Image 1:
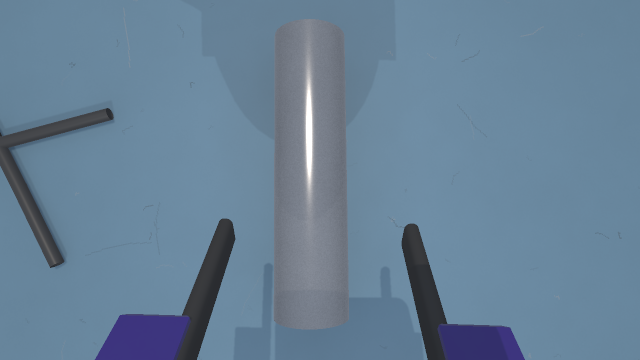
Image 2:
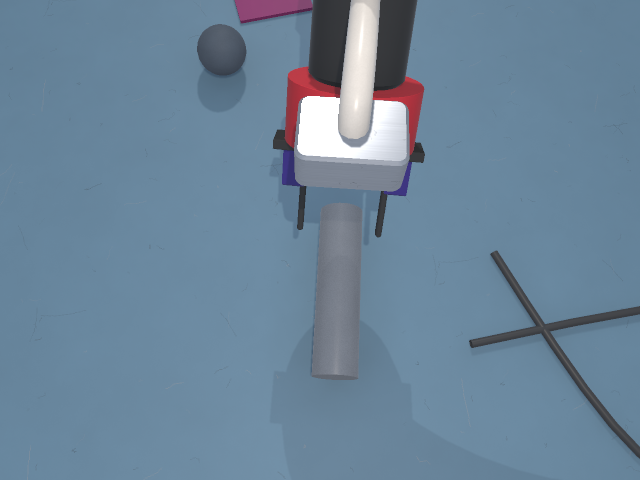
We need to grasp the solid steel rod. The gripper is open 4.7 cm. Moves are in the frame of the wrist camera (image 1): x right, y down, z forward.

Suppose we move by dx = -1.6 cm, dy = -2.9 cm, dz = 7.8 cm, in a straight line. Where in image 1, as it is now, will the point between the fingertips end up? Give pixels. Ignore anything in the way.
(286, 150)

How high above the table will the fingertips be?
-0.1 cm

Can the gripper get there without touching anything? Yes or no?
No

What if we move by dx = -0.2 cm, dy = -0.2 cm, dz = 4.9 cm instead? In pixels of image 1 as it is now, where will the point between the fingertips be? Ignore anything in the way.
(313, 208)

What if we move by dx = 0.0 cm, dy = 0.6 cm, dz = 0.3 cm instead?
(318, 251)

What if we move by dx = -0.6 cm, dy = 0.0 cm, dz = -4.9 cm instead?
(275, 281)

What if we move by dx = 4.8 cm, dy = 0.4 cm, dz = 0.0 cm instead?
(490, 246)

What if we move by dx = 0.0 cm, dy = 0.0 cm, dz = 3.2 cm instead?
(318, 218)

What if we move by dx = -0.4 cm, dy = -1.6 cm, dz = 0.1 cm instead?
(303, 175)

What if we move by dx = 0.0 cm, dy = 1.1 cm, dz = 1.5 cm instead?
(318, 259)

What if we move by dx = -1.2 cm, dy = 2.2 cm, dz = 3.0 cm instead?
(286, 279)
